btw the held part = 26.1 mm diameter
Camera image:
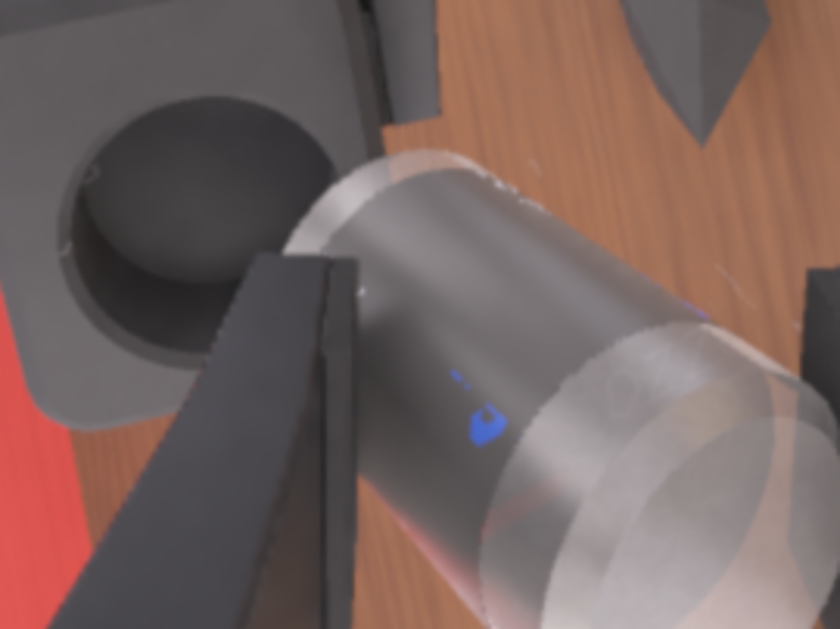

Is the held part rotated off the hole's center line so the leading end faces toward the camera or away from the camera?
toward

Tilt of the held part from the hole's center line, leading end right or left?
left

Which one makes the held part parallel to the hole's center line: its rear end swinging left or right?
left
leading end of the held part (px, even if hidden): (387, 277)
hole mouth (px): (211, 232)
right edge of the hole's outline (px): (346, 205)
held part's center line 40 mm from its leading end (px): (697, 553)
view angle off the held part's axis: 41°

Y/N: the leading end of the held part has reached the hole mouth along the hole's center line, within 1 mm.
no
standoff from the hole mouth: 13.5 mm
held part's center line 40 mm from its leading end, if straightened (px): (487, 589)
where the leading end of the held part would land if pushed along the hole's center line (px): (366, 213)
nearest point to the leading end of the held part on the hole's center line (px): (214, 299)
